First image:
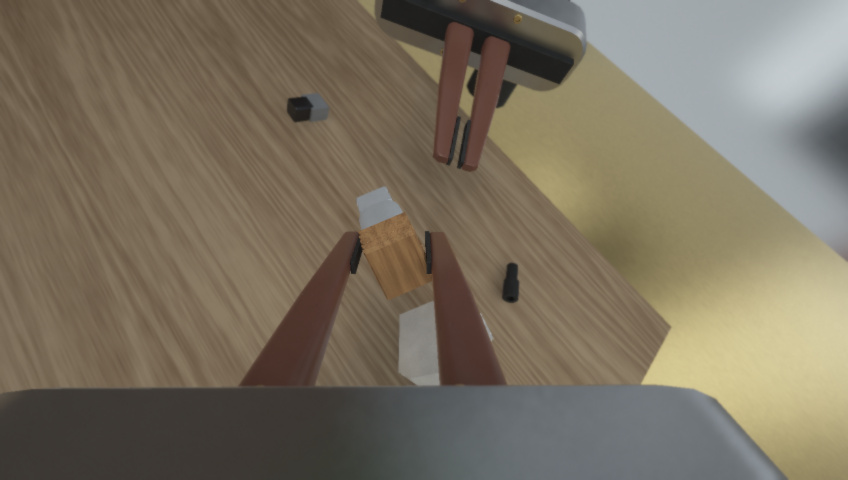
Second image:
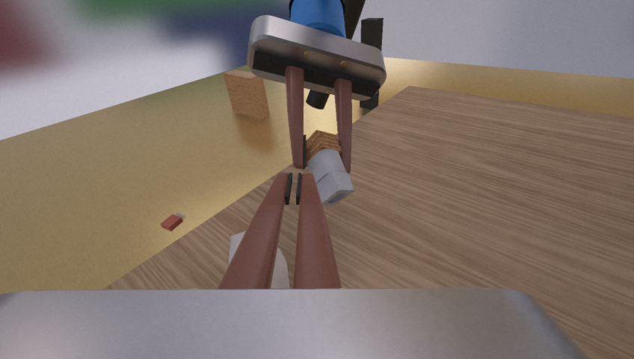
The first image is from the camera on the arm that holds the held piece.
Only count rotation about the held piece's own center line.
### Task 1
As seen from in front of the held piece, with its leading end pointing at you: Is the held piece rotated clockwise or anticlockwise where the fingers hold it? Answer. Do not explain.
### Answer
Clockwise

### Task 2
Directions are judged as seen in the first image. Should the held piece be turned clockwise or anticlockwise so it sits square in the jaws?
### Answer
Clockwise
